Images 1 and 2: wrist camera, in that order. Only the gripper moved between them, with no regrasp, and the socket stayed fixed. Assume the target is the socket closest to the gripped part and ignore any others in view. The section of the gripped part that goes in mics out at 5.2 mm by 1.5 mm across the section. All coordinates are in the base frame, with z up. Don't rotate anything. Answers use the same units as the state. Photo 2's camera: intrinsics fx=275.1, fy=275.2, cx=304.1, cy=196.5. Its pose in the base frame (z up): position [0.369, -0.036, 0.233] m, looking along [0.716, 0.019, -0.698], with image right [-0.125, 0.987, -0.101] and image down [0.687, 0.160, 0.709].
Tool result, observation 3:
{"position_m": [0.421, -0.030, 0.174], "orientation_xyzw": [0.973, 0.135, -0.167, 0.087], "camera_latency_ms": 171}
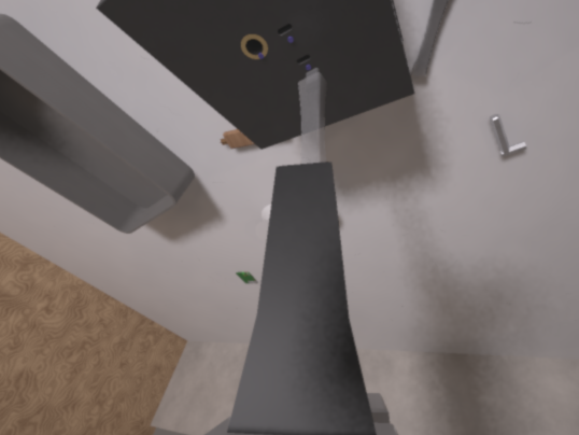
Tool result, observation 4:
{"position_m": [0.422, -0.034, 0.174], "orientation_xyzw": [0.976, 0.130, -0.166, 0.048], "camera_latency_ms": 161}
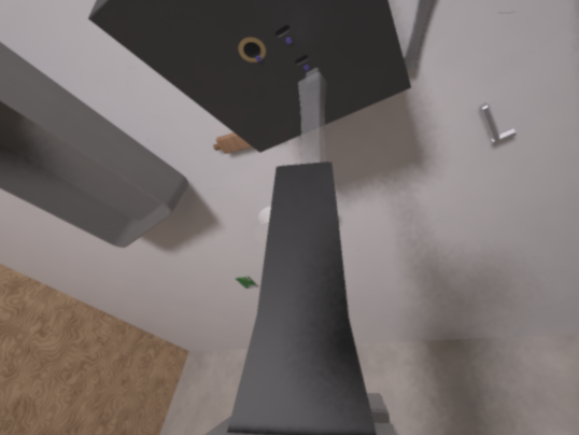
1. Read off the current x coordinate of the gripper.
0.422
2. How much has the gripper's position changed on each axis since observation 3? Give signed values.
[0.001, -0.004, 0.000]
